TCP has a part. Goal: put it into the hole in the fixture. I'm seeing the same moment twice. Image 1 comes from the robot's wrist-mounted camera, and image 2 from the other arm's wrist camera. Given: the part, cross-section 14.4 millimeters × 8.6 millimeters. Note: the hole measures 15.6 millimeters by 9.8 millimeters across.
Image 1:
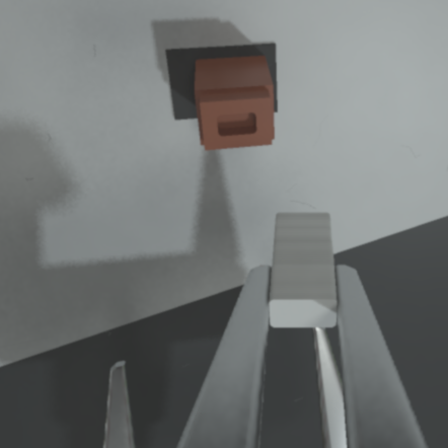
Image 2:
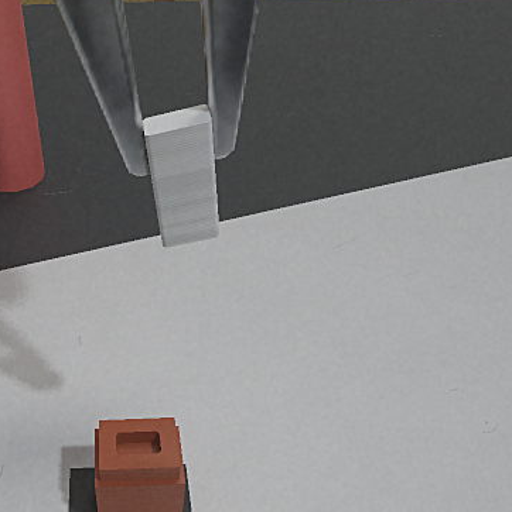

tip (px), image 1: (303, 224)
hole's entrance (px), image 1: (237, 124)
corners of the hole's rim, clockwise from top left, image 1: (216, 115), (255, 112), (257, 133), (218, 136)
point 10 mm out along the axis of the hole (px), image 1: (238, 136)
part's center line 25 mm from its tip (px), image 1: (303, 299)
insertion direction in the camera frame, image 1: [-0.17, -0.46, 0.87]
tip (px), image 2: (189, 233)
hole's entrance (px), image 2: (138, 442)
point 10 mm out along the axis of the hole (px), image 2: (138, 425)
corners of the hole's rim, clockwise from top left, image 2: (115, 432), (159, 430), (161, 453), (116, 454)
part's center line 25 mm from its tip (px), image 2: (178, 137)
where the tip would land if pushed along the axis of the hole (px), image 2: (175, 419)
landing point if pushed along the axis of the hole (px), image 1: (271, 100)
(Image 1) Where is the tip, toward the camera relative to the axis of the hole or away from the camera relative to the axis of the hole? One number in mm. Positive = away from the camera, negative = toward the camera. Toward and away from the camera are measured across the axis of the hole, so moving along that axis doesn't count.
-8
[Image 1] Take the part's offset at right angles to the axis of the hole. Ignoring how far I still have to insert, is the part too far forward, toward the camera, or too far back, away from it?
It's too far forward.
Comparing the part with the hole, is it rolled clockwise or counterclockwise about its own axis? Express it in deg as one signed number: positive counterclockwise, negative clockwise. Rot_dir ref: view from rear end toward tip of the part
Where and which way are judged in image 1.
0
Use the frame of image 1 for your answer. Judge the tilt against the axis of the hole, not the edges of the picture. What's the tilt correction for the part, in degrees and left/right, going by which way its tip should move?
9° left
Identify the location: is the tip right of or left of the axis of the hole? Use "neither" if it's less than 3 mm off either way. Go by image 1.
right
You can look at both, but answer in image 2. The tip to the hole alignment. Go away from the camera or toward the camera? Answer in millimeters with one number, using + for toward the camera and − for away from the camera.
11
